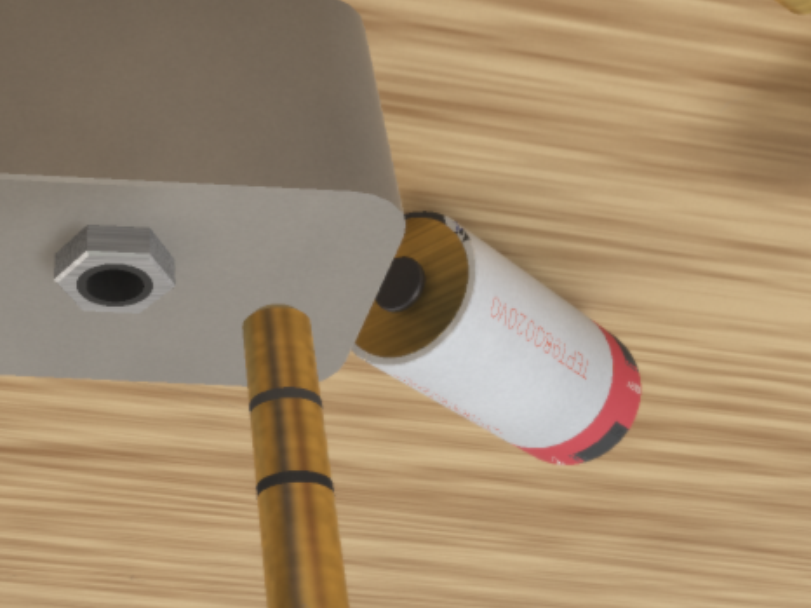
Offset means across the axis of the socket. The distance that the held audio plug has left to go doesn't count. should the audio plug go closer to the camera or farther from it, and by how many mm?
farther from the camera, 18 mm
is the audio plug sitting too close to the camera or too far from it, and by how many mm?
too close to the camera, 18 mm
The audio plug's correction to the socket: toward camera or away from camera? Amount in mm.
Away from camera, 18 mm.
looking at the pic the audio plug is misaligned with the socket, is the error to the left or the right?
to the right
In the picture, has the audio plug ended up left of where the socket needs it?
No
